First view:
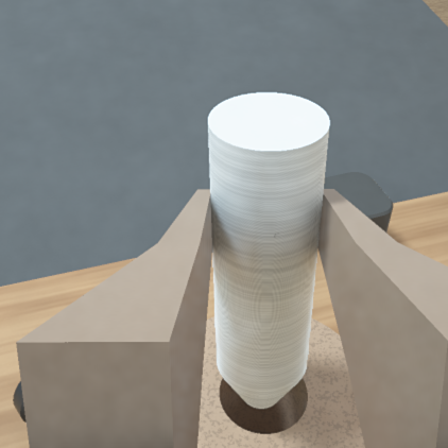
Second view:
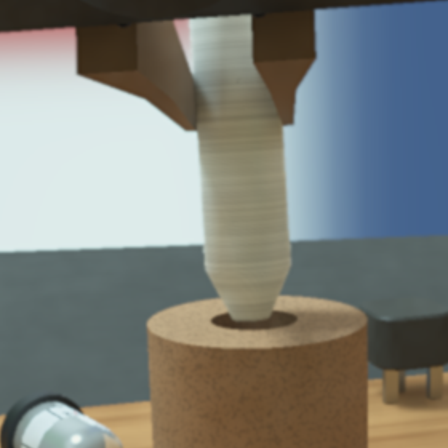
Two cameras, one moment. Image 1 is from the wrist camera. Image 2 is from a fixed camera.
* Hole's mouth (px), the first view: (263, 392)
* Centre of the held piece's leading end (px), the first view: (260, 392)
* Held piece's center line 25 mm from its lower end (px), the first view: (262, 341)
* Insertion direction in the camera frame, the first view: [-0.04, 0.77, 0.63]
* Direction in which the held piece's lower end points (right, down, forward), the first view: [0.00, 0.82, 0.58]
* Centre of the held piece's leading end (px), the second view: (251, 317)
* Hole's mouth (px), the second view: (254, 319)
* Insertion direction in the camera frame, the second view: [0.03, 0.98, 0.20]
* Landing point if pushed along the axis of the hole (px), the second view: (251, 319)
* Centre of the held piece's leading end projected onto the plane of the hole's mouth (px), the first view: (260, 393)

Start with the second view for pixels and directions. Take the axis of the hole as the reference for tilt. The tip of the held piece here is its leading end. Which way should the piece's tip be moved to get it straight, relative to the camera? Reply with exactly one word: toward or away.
away

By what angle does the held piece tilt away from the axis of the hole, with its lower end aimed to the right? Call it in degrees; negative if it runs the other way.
+2
